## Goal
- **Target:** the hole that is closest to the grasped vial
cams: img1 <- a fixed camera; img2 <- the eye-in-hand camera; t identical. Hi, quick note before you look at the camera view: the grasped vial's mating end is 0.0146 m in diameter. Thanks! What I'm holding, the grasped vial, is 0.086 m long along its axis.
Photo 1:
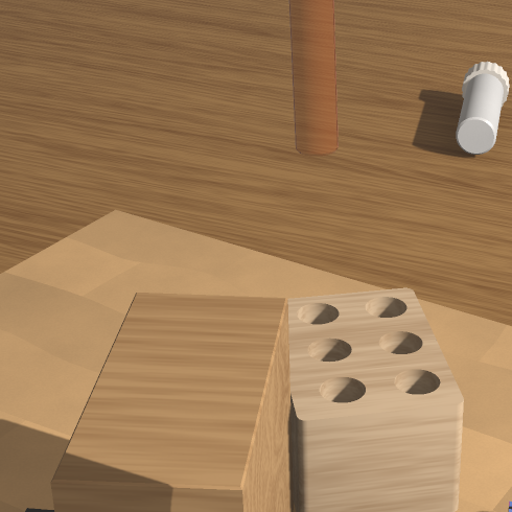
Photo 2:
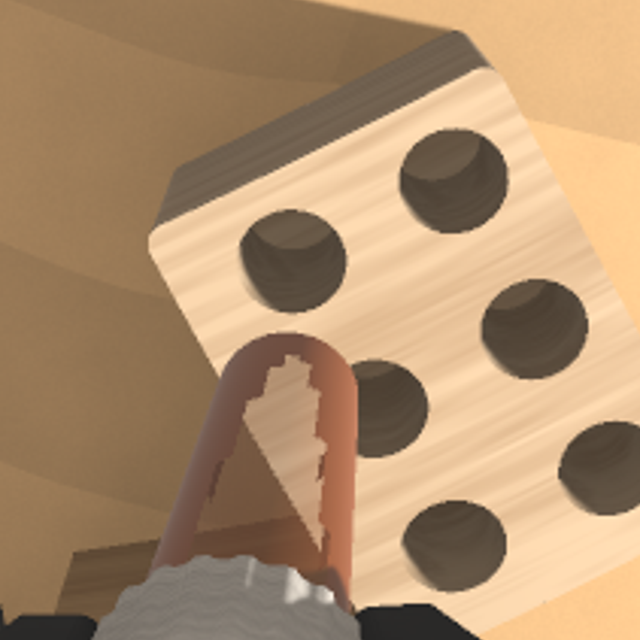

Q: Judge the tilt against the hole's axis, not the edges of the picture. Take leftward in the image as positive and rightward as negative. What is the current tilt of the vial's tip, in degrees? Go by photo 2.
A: -2°

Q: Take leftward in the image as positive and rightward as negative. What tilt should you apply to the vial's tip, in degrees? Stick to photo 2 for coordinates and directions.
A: 2°

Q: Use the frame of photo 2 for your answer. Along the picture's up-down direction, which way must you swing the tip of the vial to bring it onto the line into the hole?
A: Upward

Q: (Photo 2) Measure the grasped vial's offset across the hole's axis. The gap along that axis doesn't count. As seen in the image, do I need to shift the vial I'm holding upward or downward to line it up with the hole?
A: downward

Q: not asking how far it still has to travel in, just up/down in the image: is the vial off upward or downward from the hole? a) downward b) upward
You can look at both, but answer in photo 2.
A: b
